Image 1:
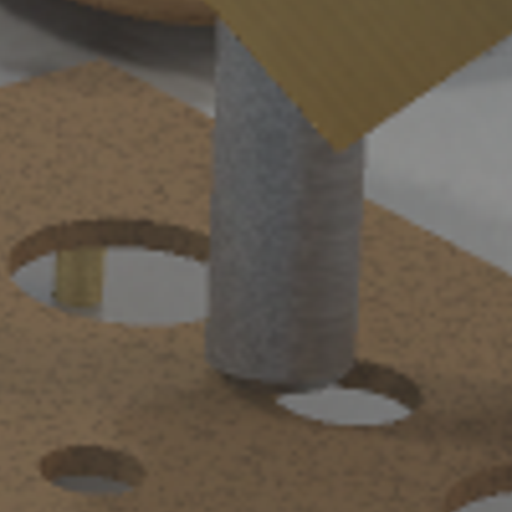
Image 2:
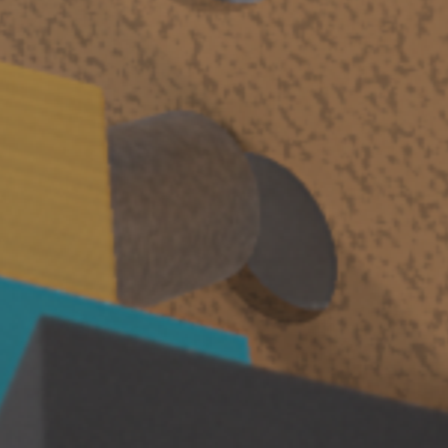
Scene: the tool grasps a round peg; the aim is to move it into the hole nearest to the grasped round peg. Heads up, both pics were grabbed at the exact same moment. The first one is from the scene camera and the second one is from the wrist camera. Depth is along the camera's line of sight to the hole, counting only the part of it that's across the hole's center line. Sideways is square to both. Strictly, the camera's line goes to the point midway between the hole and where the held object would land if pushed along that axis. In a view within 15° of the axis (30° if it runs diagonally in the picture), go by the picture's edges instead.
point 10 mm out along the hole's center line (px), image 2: [186, 284]
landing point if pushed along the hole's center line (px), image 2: [212, 187]
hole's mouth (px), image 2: [267, 237]
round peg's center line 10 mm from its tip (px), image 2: [127, 215]
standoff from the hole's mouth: 0.9 mm
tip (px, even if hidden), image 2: [205, 191]

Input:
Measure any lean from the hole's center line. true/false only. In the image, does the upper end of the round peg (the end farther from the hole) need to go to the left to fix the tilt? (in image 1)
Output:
false

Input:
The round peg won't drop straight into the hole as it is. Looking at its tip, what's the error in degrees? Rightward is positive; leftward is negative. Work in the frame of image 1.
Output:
+3°
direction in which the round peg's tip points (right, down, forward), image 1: [0.02, 0.95, 0.30]

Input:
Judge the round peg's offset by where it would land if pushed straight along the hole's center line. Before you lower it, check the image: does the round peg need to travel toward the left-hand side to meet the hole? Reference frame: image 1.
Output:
No

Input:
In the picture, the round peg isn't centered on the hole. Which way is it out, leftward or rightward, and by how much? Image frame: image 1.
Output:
Leftward, 5.9 mm
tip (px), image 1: [279, 378]
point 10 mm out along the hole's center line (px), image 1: [356, 290]
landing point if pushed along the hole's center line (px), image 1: [278, 387]
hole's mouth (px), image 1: [345, 391]

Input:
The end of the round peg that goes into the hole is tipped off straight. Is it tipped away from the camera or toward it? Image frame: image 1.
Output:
toward

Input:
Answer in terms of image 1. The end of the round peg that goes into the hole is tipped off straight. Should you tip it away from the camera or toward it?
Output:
away
